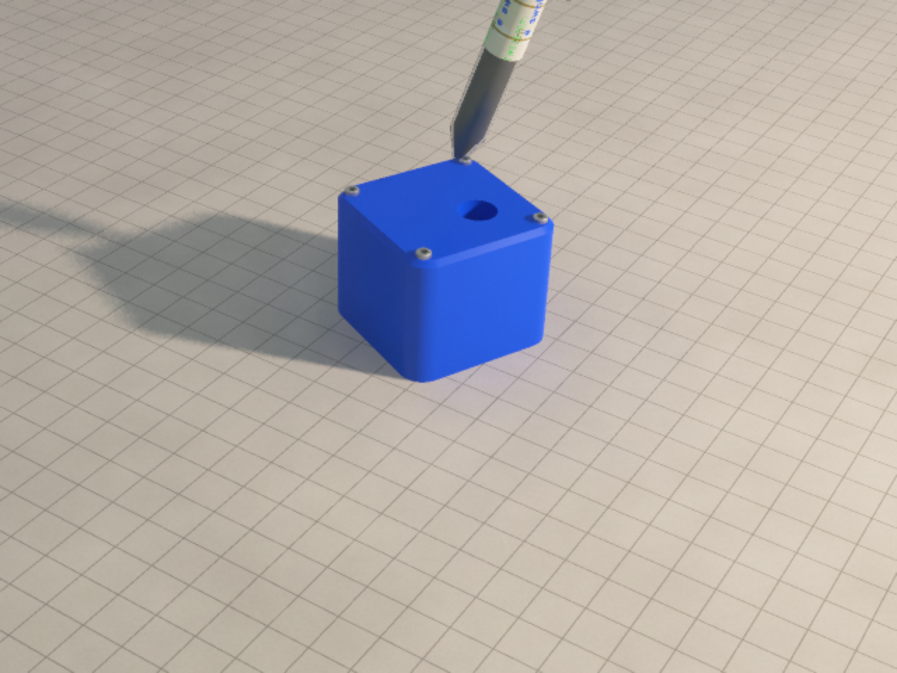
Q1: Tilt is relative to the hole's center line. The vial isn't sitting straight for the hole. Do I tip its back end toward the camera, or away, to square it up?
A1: Away

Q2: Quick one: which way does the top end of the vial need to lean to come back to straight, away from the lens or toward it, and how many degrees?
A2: Away from the lens, 7°

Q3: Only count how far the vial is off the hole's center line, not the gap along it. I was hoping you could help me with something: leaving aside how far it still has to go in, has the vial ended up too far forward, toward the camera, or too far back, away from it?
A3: back

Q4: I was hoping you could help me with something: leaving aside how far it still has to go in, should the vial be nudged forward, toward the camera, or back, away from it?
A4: forward

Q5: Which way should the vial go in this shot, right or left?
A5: It should go right.

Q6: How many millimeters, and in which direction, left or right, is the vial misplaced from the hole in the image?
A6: 7.3 mm, left

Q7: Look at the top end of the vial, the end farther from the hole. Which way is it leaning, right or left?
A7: Right
